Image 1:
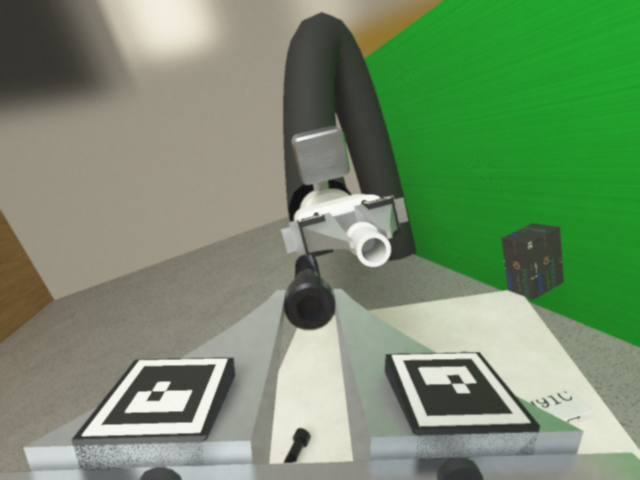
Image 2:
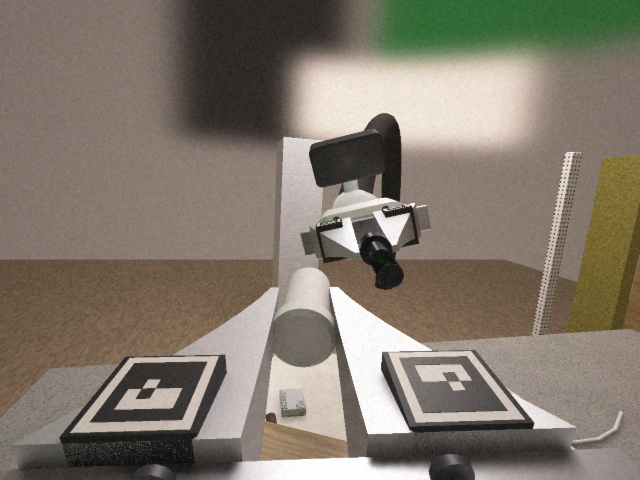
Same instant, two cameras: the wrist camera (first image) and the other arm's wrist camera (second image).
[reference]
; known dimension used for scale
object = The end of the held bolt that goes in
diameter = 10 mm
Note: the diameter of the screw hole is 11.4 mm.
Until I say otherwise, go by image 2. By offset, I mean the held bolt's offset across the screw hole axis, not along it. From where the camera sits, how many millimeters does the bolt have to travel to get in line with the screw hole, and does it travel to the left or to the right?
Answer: 30 mm, to the left
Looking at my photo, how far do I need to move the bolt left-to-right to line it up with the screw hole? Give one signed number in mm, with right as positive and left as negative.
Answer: -30 mm
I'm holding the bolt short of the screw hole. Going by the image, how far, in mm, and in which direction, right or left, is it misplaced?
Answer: 30 mm, right
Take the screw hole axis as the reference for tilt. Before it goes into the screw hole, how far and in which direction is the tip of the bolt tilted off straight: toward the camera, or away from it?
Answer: 3° toward the camera
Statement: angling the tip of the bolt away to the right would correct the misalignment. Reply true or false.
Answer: false
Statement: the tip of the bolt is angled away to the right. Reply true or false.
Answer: true
